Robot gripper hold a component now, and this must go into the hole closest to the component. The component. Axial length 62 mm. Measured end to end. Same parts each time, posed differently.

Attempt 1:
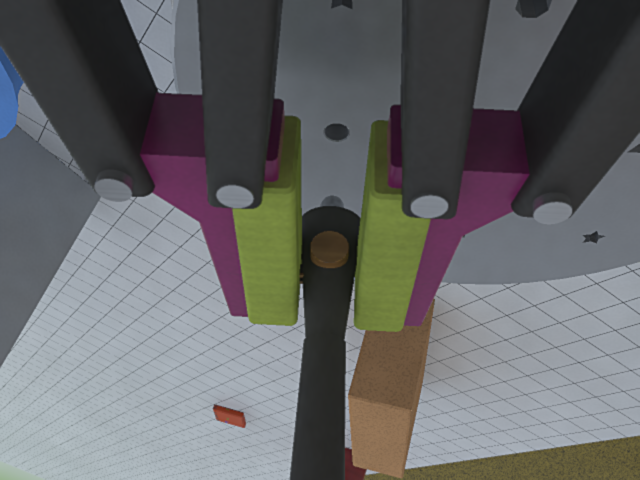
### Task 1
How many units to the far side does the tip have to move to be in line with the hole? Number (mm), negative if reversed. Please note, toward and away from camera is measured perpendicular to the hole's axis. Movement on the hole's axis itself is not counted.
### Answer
0.0
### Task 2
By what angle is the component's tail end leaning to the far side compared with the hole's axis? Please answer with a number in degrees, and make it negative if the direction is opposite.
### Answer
0
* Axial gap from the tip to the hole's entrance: 16.8 mm

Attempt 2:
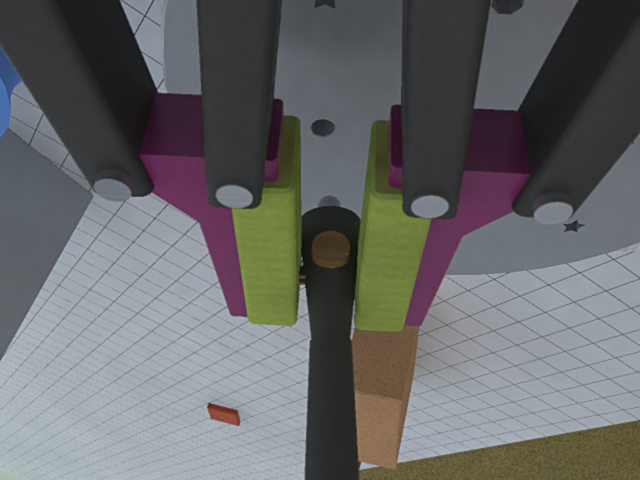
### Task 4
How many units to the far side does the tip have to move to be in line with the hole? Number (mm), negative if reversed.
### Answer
2.6
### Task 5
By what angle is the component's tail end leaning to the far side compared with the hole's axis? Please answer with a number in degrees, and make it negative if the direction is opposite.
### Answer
0
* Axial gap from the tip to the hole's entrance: 20.4 mm

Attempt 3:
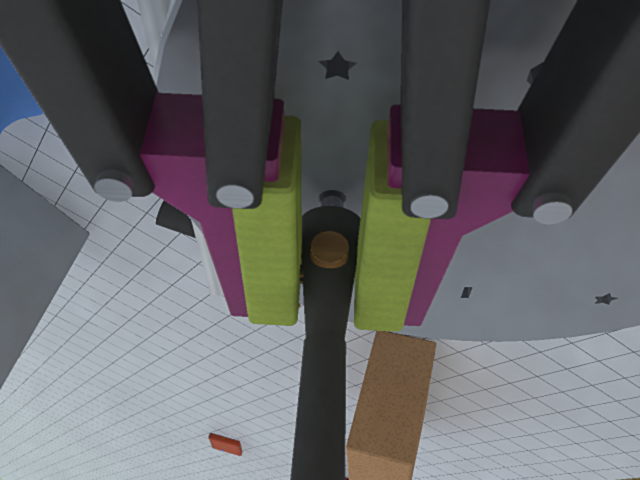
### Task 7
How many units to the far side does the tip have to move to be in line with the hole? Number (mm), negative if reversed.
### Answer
0.0
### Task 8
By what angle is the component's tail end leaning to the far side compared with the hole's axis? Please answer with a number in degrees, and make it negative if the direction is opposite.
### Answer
0
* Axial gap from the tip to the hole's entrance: 0.5 mm
